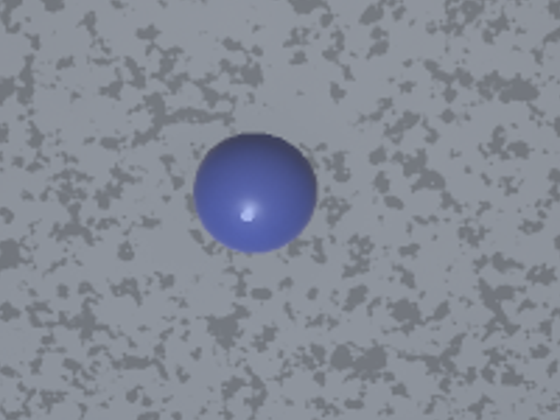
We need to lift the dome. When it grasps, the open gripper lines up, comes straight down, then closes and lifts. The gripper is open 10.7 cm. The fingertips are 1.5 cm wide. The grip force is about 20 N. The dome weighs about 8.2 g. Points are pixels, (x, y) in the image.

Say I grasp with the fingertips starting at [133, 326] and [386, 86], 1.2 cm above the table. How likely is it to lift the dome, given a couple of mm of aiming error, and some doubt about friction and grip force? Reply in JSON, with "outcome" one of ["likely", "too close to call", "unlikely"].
{"outcome": "too close to call"}
